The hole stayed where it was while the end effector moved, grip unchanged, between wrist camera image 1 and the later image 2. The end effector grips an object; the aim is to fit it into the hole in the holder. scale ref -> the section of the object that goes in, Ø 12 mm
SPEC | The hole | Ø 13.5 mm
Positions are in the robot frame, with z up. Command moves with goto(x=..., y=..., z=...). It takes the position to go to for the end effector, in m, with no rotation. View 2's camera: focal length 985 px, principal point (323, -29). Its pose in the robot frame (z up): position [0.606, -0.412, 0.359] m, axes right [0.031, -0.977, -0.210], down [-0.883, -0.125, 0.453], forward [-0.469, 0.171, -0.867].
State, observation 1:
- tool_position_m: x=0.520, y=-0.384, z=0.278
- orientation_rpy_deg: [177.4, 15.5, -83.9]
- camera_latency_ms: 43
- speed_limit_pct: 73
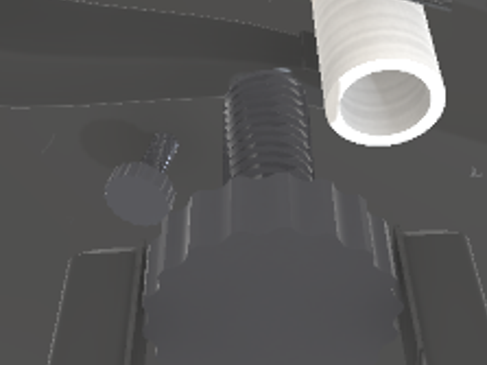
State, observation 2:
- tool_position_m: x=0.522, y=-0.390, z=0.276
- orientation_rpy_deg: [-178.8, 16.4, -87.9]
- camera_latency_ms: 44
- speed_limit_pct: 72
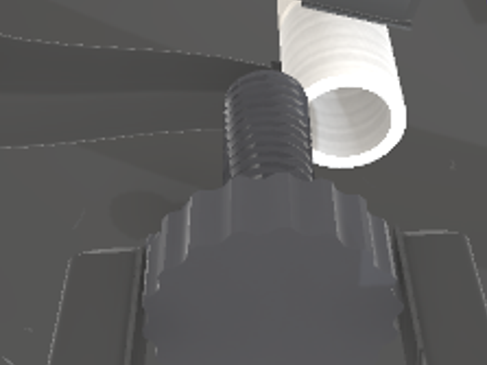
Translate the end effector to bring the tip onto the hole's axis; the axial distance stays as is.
goto(x=0.517, y=-0.401, z=0.272)

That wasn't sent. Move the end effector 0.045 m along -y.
goto(x=0.522, y=-0.435, z=0.276)

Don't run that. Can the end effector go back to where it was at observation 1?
goto(x=0.520, y=-0.384, z=0.278)

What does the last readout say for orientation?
[-178.8, 16.4, -87.9]
